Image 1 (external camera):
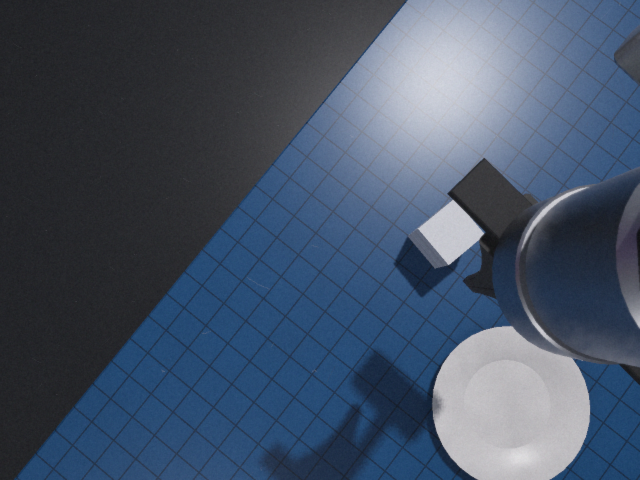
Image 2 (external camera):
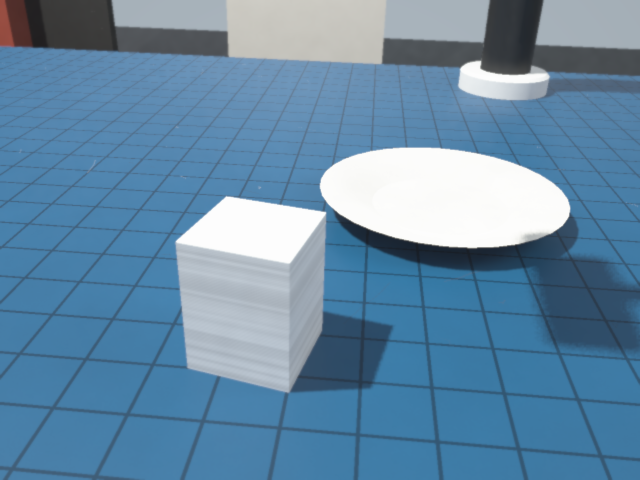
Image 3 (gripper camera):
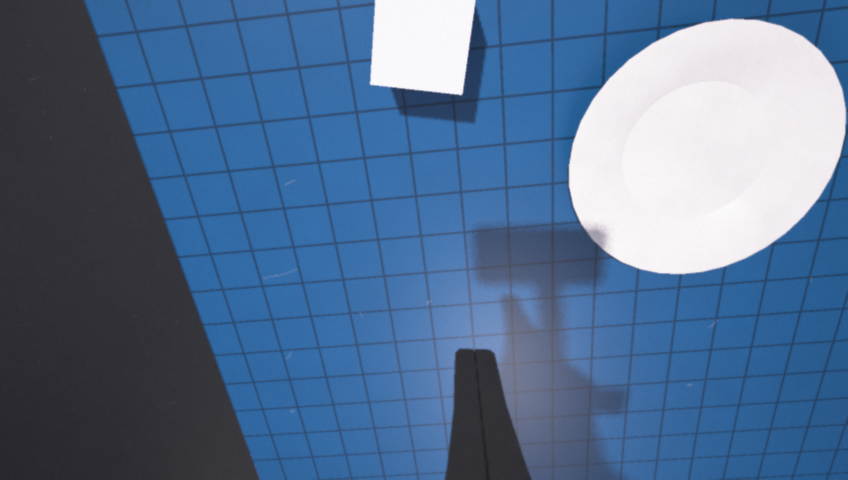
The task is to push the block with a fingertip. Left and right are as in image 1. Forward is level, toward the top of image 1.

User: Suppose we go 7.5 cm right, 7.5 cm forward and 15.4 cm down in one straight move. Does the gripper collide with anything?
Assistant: No.
